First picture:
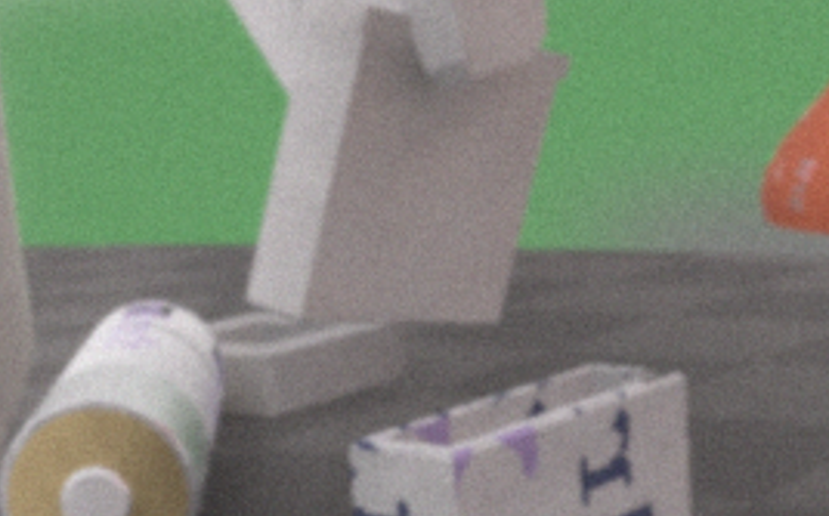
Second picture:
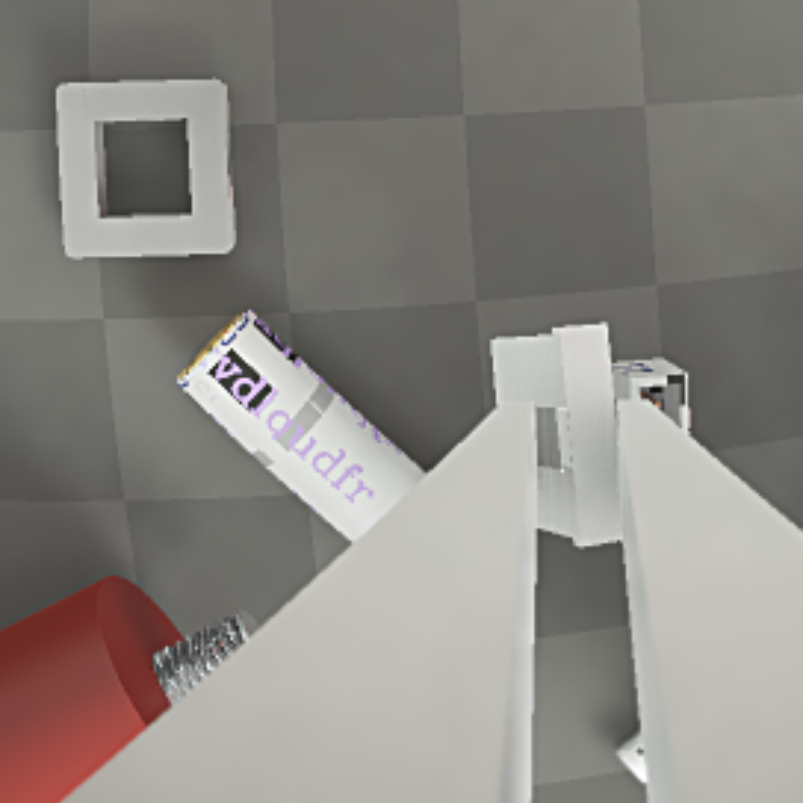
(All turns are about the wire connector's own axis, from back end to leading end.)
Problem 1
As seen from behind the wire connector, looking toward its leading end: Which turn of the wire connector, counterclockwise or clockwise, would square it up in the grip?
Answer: clockwise
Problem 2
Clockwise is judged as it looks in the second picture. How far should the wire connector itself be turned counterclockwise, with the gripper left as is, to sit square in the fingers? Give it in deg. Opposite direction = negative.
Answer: -4
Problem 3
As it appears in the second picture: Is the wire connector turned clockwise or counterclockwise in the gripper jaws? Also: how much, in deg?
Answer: counterclockwise, 4 deg
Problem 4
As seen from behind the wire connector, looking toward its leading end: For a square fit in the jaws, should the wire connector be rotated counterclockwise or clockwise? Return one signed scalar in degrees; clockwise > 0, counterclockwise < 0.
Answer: 4
